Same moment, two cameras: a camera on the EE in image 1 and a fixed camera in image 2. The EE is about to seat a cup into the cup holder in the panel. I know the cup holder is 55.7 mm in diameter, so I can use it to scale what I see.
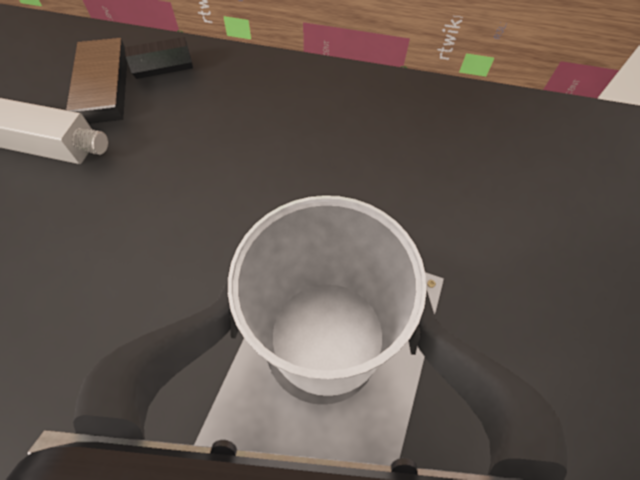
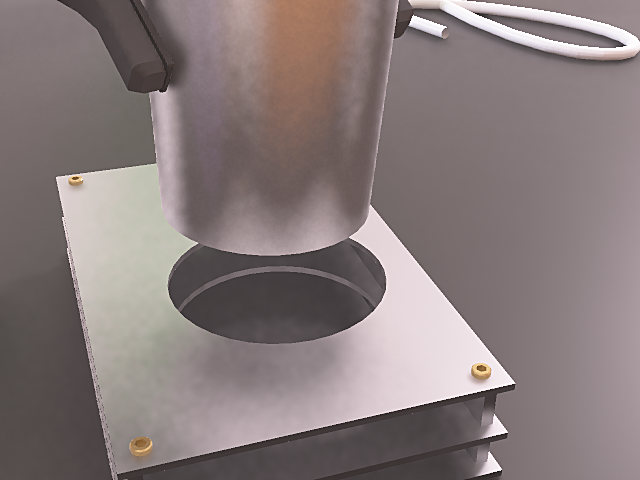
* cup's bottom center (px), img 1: (327, 335)
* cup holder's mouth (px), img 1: (322, 344)
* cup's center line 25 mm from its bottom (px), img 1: (326, 317)
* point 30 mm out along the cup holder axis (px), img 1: (323, 326)
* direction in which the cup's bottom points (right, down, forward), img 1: [0.03, 0.49, 0.87]
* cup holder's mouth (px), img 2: (277, 277)
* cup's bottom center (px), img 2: (266, 202)
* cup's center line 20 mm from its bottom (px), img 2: (267, 126)
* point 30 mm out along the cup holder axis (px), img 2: (275, 172)
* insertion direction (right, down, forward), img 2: [-0.01, 0.86, 0.51]
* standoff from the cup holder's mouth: 21.6 mm
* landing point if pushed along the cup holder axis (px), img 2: (267, 277)
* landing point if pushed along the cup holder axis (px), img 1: (325, 347)
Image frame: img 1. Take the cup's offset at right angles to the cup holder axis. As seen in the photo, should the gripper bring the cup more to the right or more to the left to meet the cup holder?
It should bring it more to the left.
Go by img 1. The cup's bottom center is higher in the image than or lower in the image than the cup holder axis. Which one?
lower
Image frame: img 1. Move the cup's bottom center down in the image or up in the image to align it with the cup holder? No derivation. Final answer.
up
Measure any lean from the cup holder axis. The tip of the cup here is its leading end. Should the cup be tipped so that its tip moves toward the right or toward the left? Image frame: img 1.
Its tip should move toward the left.
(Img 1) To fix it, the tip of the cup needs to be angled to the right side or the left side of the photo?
It needs to be angled to the left side.
